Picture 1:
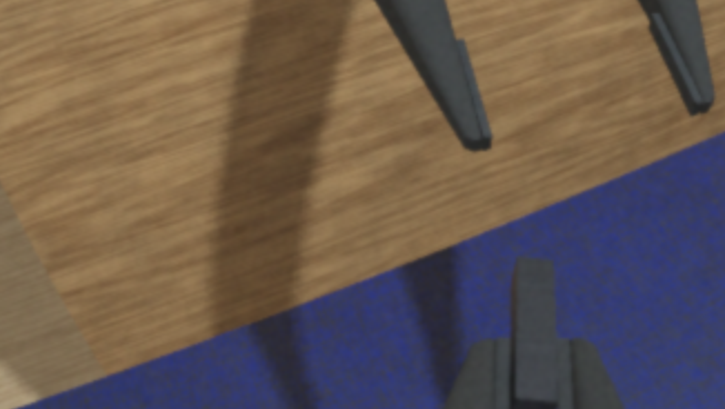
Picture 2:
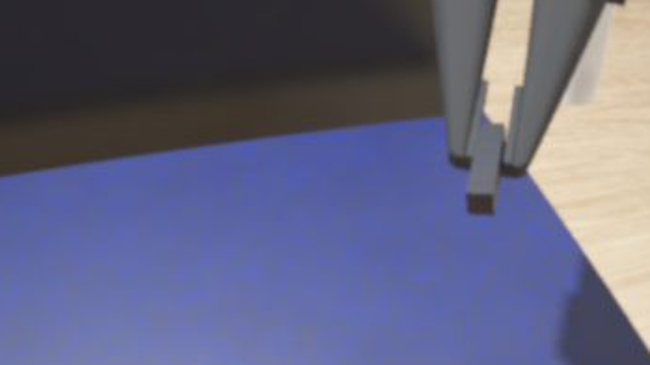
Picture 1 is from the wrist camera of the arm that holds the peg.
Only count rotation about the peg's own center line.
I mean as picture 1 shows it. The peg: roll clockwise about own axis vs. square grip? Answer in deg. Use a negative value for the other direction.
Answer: +10
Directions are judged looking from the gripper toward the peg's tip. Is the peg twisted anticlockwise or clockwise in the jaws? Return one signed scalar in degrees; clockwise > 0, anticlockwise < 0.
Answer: +10
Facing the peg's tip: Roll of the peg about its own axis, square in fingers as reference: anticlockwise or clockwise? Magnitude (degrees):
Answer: Anticlockwise, 10°
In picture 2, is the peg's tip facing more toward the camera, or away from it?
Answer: Toward
